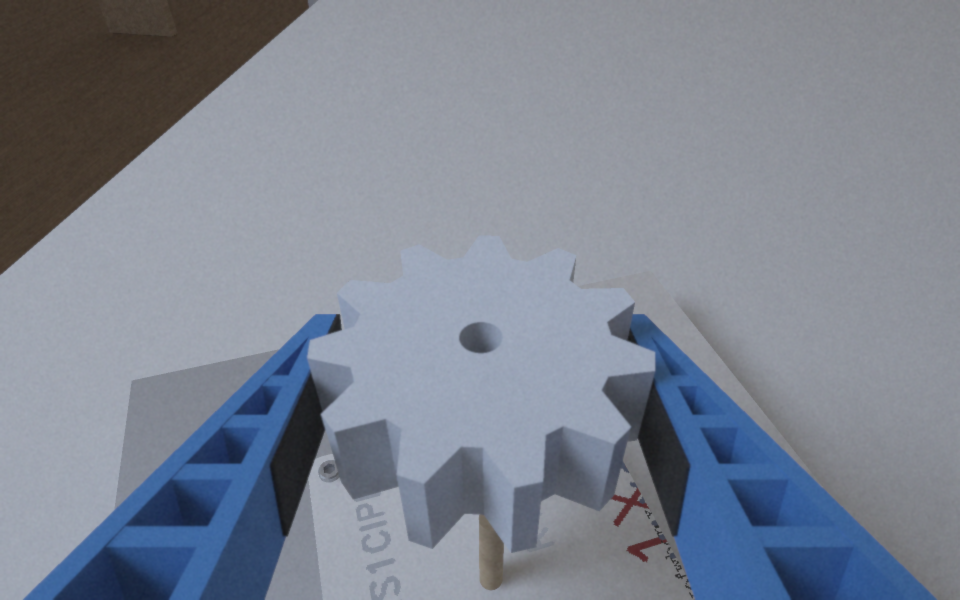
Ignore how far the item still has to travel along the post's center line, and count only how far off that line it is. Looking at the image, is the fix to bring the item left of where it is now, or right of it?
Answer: The fix is to bring it right.
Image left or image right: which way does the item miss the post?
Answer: Image left
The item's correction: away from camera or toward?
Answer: Away from the camera.
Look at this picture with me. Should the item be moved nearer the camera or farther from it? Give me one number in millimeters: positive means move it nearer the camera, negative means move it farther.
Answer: -1 mm
